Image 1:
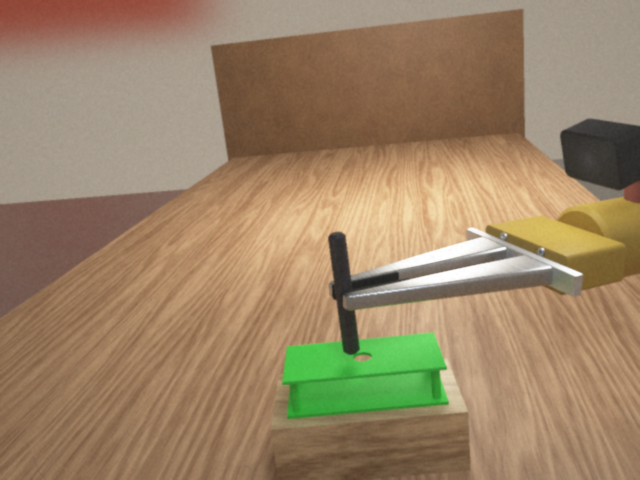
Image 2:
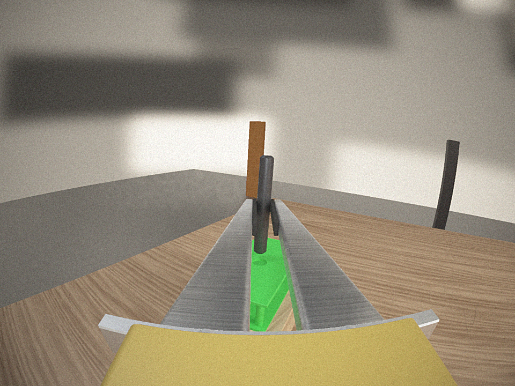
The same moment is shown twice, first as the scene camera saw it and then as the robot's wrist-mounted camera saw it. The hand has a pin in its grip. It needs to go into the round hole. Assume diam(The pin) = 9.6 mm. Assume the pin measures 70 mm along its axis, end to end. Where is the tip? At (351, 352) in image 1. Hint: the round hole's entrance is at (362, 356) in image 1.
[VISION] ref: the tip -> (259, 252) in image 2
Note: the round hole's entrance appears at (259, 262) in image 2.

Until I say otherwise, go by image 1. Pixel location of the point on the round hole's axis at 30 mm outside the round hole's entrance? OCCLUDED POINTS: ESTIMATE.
(357, 308)
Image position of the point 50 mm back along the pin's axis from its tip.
(340, 268)
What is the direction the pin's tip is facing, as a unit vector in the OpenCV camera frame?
[0.13, 0.95, 0.29]
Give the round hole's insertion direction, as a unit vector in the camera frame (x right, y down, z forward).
[0.11, 0.95, 0.29]
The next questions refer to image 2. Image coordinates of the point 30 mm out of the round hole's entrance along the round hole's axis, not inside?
(262, 223)
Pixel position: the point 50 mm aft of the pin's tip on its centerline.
(265, 185)
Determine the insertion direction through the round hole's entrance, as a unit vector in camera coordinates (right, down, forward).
[-0.06, 0.97, 0.23]
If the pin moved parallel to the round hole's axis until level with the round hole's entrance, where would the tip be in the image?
(259, 257)
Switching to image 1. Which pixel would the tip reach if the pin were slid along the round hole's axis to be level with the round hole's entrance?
(352, 359)
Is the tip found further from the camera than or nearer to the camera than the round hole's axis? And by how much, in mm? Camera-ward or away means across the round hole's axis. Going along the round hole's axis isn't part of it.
nearer, 2.5 mm
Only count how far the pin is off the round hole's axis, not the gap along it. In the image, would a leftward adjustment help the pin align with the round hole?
No
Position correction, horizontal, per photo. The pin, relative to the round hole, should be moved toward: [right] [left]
Right
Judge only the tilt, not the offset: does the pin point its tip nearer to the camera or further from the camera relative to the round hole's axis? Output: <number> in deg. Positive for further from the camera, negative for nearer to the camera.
0
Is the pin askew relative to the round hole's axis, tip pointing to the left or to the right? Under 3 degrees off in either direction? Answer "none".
none
